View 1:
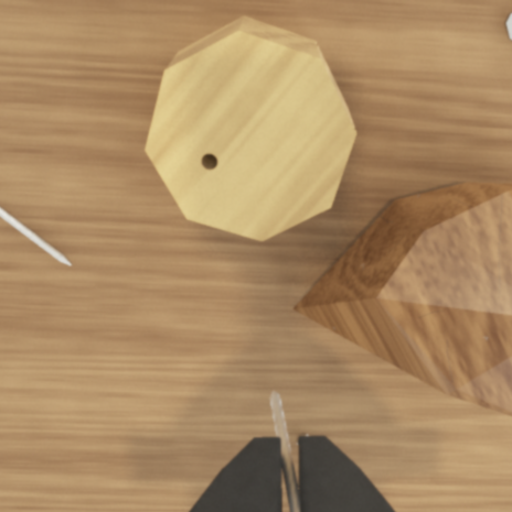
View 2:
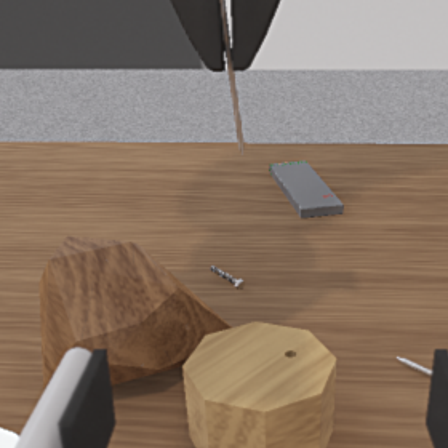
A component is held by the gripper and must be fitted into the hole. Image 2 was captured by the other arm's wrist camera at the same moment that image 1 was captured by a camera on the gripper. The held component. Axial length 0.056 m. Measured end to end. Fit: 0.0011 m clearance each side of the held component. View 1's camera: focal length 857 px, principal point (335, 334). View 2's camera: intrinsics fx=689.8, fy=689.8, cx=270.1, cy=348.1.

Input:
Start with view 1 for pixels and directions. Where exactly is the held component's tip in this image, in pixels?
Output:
(273, 391)
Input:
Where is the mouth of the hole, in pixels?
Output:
(209, 161)
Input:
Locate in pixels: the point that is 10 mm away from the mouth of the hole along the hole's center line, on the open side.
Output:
(206, 172)
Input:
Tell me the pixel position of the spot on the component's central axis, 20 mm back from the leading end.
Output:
(282, 434)
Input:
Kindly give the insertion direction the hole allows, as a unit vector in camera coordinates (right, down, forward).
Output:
[-0.06, -0.44, 0.90]
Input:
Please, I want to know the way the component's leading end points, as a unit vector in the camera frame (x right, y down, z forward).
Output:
[-0.15, -0.36, 0.92]
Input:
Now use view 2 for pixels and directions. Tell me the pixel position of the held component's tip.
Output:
(242, 154)
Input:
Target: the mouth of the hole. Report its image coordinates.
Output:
(290, 354)
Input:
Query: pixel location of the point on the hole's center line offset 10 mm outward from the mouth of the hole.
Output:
(290, 330)
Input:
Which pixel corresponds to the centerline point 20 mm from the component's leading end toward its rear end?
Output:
(234, 97)
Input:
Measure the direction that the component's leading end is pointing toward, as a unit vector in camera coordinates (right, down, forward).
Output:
[0.10, 0.77, 0.63]
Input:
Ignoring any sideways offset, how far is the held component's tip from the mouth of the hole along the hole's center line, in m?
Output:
0.062 m
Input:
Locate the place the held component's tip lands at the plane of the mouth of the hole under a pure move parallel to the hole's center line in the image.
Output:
(248, 306)
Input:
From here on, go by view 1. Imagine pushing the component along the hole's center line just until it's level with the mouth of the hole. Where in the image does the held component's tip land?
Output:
(275, 280)
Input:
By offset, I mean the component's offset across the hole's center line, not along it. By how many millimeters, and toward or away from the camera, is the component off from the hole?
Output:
31 mm away from the camera.
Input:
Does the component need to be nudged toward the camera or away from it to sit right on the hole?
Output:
Toward it
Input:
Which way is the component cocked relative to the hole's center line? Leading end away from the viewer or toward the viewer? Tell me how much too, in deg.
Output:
Away, 5.8 degrees
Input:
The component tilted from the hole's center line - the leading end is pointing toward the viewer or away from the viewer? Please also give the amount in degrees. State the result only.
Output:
Away, 5.8 degrees
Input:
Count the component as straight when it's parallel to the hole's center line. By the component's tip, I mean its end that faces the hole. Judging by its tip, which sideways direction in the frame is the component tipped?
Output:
Left
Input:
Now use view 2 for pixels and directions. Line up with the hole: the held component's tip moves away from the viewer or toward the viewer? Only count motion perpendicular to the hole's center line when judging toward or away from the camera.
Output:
Toward
